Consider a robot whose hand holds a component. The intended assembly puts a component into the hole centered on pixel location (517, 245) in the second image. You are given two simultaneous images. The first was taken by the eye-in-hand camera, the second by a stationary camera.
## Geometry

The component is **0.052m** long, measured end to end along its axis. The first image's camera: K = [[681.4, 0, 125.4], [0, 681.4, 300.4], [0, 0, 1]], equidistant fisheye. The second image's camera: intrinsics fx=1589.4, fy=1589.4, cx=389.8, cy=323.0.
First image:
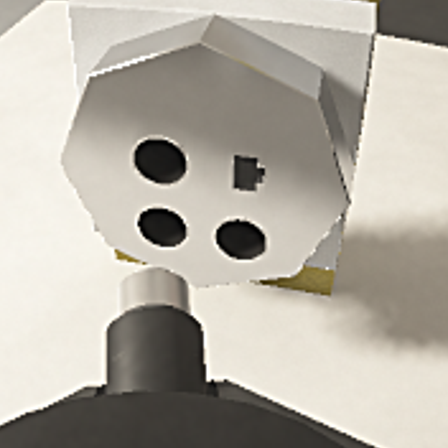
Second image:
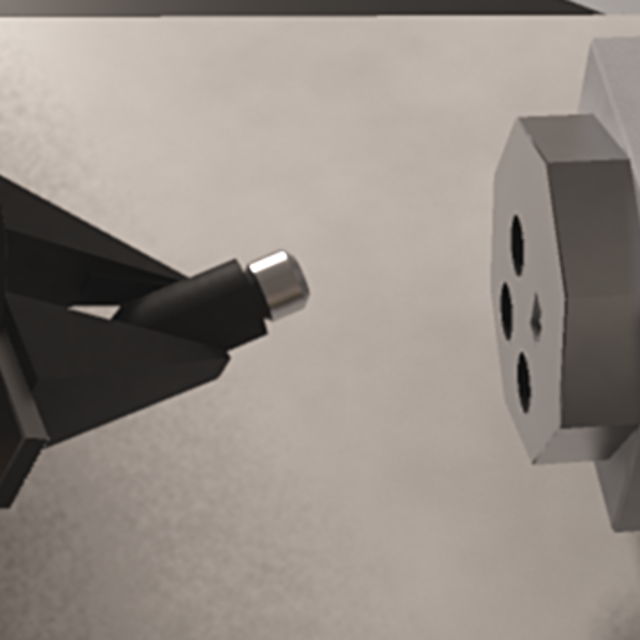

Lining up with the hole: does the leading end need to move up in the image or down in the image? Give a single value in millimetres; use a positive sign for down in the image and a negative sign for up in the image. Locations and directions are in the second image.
-5
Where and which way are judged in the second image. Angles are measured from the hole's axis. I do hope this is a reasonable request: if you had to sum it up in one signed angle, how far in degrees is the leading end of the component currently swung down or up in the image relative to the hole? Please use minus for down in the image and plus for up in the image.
+20°
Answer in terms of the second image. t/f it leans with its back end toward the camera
true
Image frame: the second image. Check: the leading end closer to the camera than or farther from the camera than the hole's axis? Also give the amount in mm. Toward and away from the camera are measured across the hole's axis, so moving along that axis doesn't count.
closer, 17 mm
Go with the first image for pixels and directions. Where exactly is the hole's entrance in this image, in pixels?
(160, 161)
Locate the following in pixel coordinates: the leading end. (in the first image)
(152, 282)
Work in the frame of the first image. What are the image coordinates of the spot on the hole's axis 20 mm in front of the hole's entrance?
(141, 199)
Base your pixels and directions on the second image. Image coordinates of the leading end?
(301, 275)
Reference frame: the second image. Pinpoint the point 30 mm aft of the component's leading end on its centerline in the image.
(193, 321)
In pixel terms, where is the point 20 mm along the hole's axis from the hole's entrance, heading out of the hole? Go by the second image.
(445, 249)
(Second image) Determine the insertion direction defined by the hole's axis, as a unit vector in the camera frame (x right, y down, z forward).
[0.99, -0.06, 0.13]
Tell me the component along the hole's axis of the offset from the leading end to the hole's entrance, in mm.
61 mm
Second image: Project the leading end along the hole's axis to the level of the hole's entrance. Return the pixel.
(531, 262)
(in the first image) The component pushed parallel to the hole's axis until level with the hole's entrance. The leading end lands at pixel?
(208, 143)
